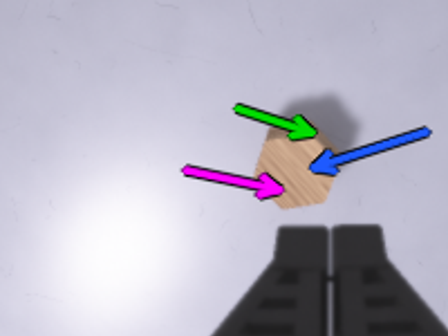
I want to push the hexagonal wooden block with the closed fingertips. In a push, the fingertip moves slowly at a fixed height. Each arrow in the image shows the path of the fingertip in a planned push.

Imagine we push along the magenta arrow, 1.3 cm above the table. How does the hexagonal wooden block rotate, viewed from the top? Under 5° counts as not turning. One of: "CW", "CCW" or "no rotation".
CCW
